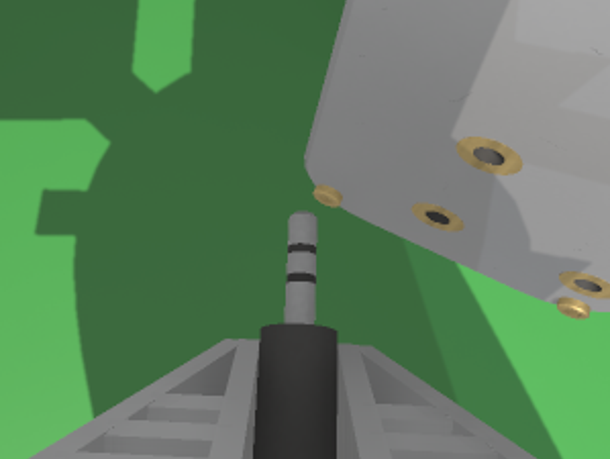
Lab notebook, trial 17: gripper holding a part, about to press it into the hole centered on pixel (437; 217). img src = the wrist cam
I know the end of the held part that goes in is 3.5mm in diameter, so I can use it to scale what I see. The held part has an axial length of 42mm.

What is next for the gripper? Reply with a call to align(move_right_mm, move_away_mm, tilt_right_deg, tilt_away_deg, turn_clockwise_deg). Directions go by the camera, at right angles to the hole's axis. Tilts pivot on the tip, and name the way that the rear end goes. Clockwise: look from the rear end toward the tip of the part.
align(16.4, 12.1, -22, -1, 0)

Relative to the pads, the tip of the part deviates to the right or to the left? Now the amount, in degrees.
0 degrees
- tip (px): (303, 214)
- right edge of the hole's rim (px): (449, 222)
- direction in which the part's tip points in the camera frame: [0.04, -0.87, 0.49]
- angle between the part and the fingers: 57 degrees
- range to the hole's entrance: 10.7 cm
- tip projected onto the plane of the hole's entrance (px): (339, 136)
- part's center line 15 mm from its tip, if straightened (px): (251, 327)
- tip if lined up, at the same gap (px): (409, 294)
